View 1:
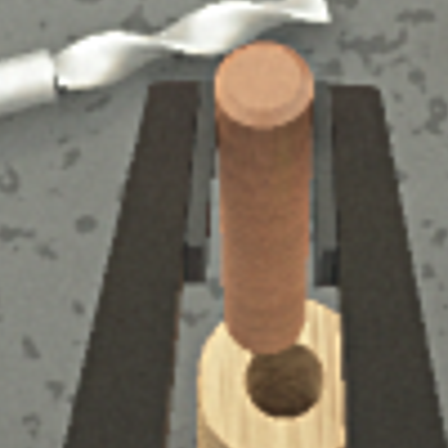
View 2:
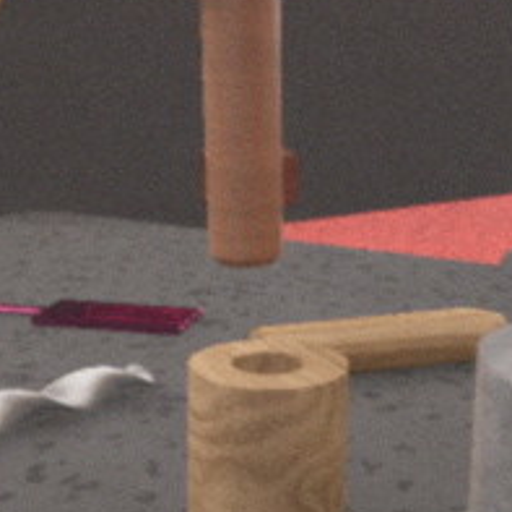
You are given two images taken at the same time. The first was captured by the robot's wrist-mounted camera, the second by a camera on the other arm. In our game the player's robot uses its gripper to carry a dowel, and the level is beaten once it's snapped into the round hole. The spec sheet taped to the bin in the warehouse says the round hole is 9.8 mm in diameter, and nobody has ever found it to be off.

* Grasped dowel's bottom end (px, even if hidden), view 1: [265, 319]
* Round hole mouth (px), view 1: [284, 379]
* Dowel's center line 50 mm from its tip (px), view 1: [263, 80]
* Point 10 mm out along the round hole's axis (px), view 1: [287, 342]
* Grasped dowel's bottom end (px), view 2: [246, 261]
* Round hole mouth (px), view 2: [268, 362]
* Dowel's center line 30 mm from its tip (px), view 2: [240, 20]
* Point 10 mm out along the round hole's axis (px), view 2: [269, 288]
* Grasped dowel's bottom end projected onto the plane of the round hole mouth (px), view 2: [245, 362]
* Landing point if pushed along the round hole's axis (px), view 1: [262, 369]

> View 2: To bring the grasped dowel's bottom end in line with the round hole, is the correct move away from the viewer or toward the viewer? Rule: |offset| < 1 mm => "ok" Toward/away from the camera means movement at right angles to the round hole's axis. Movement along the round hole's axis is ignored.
ok

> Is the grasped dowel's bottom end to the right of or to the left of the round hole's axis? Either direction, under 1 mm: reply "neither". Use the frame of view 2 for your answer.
Left

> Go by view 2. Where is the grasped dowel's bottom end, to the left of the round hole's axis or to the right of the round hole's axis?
Left
